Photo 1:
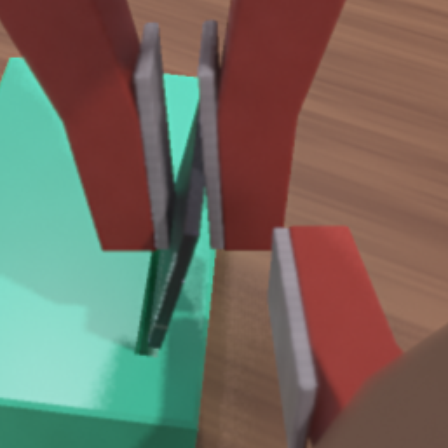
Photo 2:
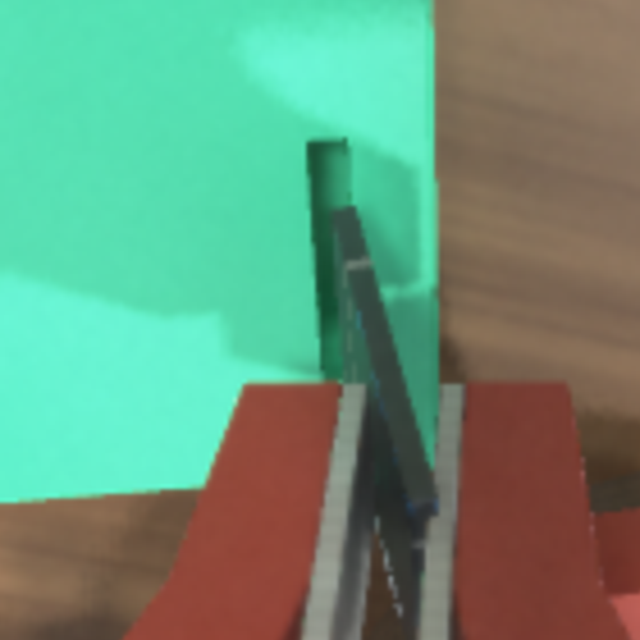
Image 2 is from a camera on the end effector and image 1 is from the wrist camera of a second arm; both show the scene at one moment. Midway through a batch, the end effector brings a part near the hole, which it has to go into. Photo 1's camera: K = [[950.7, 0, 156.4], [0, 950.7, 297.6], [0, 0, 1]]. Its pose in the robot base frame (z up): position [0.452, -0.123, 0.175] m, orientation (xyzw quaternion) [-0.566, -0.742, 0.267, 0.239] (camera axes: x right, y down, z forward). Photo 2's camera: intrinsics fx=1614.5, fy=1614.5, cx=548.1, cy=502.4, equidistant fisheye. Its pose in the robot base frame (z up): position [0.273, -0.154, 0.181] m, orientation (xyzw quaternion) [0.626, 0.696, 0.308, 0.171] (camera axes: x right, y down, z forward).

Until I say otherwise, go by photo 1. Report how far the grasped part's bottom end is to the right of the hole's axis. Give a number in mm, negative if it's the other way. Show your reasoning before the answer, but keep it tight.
Leading end at (162,283), hole at (154,296)
Gap along the axis ≈ 4.9 mm
Pushed straight in, it lands at (160,303)
Its miss has a component of 6.1 px to the right
Scale that way ≈ 6.03 px/mm
Offset = 6.1 / 6.03 = 1.0 mm
Answer: 1.0

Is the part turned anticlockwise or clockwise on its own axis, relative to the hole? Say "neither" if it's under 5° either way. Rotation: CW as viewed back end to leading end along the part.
neither

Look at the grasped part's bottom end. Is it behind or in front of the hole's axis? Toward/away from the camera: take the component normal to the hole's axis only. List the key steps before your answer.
Photo 1: leading end at (162,283), hole at (154,296)
Photo 2: leading end at (349,309), hole at (334,266)
Let g be the gap along the axis, d the offset away from photo 1's camera, and s the offset to the right in photo 1
s ≈ 1.0 mm
In photo 1 it looks 2.1 mm out along the axis: 0.67 g + 0.74 d = 2.1
In photo 2 it looks 3.9 mm out along the axis: 0.53 g - 0.85 d - 0.04 s = 3.9
Solving: g = 4.9 mm, d = -1.6 mm
Answer: In front

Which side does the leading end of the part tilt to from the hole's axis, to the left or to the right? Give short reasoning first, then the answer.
Leading end at (162,283)
30 mm back along its center line: (197,169)
If it were straight, that would be at (174,136)
The difference has a component of 25.0 px to the right
At about 7.34 px/mm, that's 25.0 / 7.34 = 3.4 mm
Its back end leans asin(3.4 / 30) = 7° that way, so its leading end points to the left
Answer: Left

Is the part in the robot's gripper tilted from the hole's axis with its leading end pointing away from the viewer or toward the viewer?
Away

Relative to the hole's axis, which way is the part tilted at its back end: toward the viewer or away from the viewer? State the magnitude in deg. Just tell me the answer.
Toward, 11°
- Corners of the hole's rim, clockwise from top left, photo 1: (152,241), (173,244), (157,357), (134,354)
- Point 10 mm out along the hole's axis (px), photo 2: (338,328)
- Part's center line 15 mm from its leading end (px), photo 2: (382,435)
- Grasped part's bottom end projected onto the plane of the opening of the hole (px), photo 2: (347,279)

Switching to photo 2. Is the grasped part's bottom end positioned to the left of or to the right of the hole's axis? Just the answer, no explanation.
Right

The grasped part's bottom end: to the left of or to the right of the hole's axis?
Right
